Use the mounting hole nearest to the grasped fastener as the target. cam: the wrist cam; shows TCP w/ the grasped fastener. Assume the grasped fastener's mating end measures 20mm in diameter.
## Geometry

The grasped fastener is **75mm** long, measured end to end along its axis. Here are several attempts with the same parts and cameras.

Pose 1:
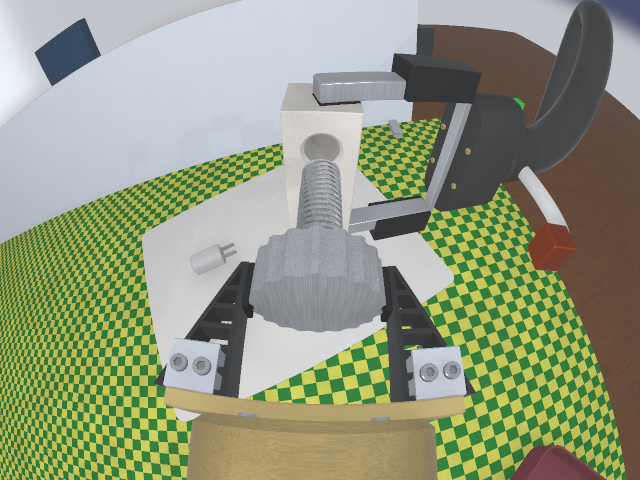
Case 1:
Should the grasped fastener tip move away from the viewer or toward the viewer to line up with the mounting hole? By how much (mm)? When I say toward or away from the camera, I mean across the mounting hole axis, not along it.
0.0 mm

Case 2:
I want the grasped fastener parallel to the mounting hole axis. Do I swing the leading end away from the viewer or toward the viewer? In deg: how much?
0°

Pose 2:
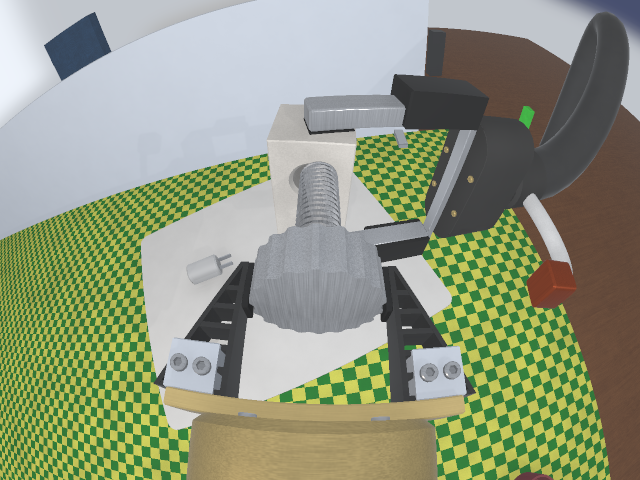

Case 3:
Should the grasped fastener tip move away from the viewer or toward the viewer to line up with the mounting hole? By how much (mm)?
away, 5.2 mm

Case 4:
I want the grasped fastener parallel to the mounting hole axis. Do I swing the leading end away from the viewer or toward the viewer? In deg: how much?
toward, 3°

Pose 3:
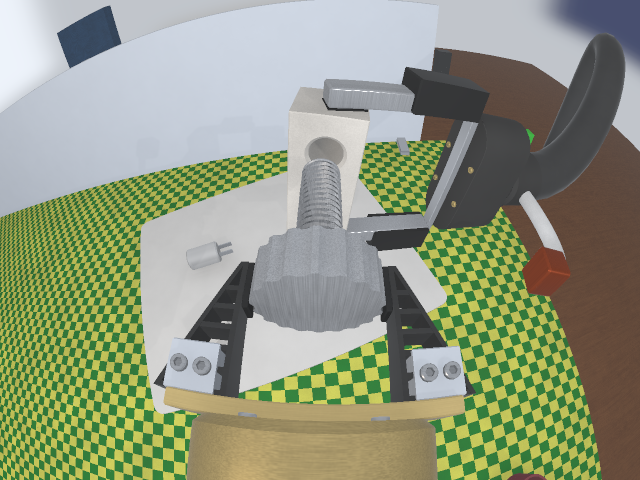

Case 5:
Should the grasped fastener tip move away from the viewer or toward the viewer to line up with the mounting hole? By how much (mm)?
away, 2.2 mm

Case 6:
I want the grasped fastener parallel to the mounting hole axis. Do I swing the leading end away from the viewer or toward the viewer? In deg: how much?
away, 2°

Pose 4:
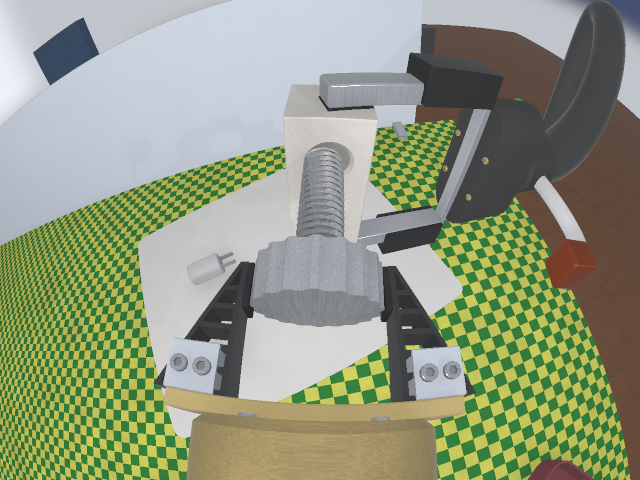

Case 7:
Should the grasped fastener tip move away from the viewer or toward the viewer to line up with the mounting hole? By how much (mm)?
away, 2.1 mm

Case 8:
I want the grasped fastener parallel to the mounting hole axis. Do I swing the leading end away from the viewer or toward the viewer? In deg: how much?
away, 8°

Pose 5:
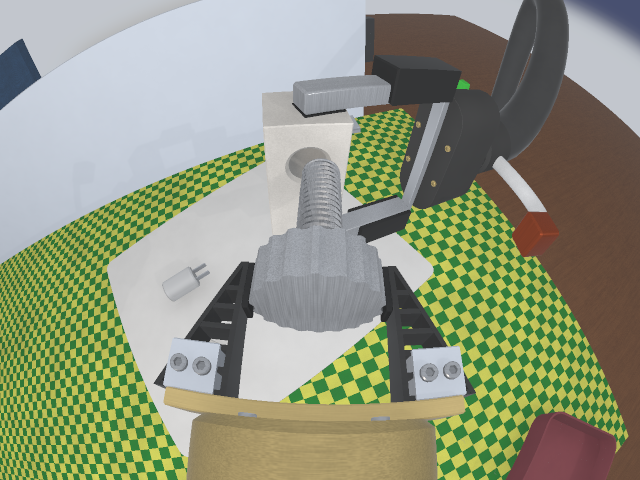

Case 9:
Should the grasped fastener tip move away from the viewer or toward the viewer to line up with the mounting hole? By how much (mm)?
toward, 1.8 mm

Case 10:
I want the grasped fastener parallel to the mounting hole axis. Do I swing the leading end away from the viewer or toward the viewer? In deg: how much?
toward, 3°

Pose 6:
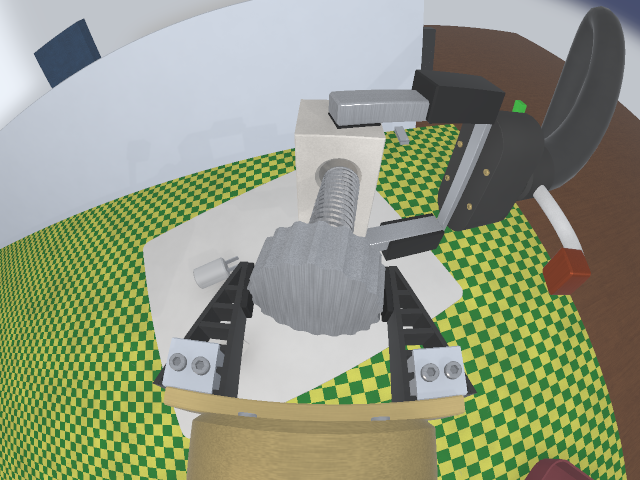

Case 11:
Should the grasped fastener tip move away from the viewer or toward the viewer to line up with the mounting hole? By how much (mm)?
toward, 1.5 mm

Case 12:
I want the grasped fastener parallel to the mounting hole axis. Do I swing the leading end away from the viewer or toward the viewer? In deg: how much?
toward, 5°

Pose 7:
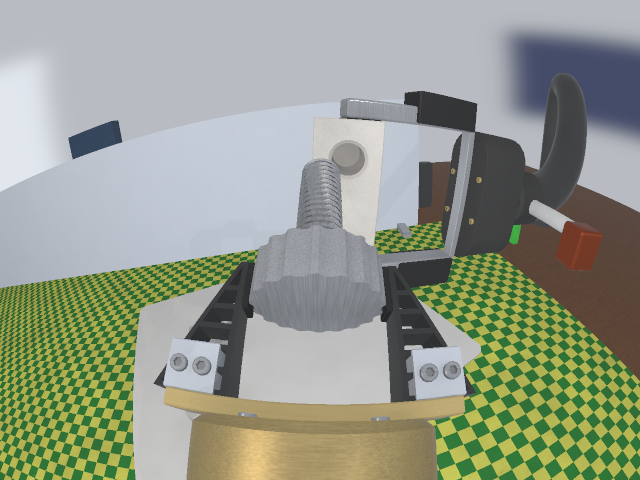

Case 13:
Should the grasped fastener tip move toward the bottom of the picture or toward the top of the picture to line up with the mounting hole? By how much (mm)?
up, 3.3 mm

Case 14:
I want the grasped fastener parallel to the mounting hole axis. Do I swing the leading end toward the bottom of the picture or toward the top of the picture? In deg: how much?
down, 29°

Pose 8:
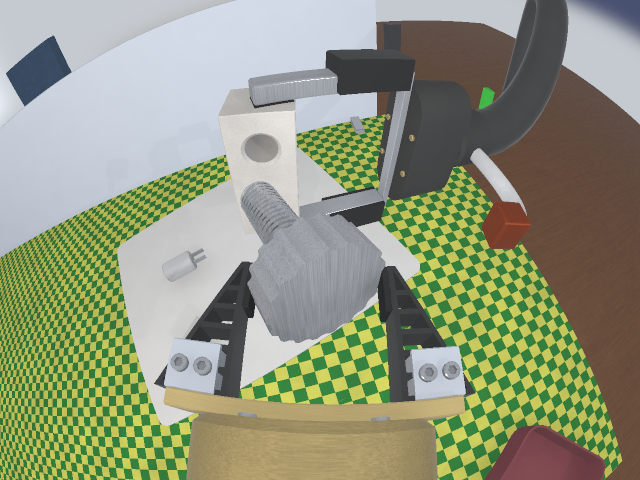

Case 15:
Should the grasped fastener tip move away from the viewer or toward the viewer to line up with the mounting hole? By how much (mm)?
toward, 6.6 mm

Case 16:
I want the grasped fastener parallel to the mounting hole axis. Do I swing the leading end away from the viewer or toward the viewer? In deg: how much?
toward, 16°
